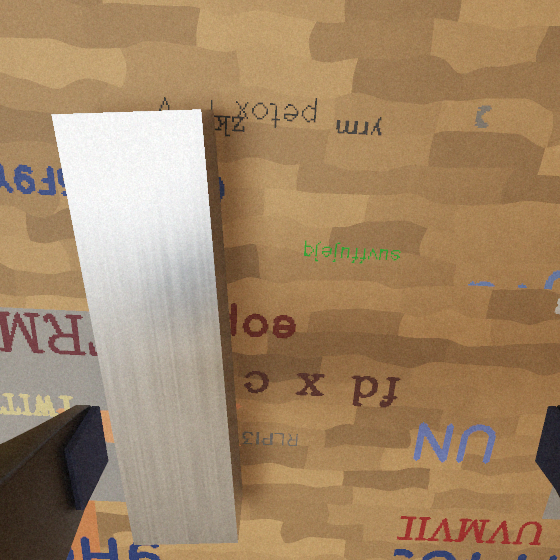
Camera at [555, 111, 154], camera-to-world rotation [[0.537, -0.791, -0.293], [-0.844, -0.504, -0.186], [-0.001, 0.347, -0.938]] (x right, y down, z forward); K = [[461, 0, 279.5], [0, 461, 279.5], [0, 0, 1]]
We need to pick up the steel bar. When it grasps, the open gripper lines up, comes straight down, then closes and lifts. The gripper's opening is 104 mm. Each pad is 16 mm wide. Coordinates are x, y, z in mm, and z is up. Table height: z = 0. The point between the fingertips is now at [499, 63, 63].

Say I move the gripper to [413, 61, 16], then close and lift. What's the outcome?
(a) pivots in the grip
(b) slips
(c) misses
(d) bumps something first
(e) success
a
